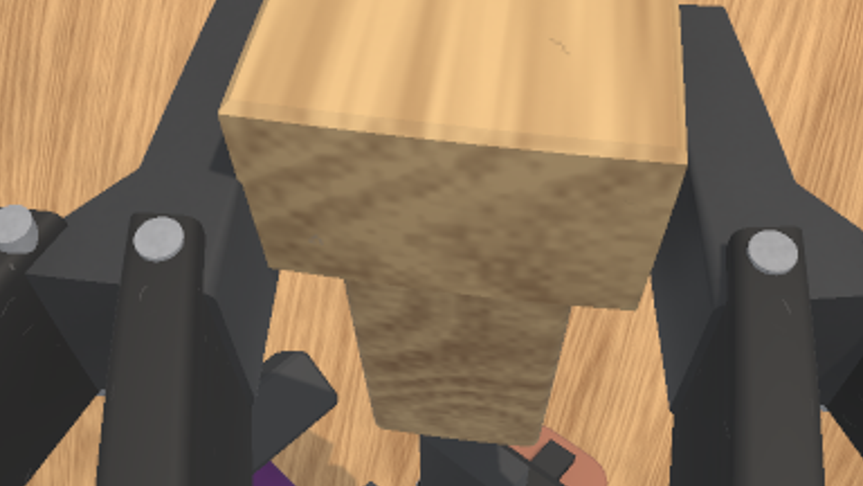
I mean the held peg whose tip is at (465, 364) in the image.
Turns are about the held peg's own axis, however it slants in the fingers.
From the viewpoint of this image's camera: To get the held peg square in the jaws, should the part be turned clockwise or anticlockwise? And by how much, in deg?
anticlockwise, 6.2°

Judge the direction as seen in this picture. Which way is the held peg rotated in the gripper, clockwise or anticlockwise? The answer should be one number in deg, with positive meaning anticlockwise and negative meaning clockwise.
-6.2

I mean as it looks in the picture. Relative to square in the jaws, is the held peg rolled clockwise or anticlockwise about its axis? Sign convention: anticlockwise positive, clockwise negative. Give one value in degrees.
-6.2

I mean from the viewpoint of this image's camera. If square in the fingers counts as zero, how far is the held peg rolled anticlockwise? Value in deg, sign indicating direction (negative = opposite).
-6.2
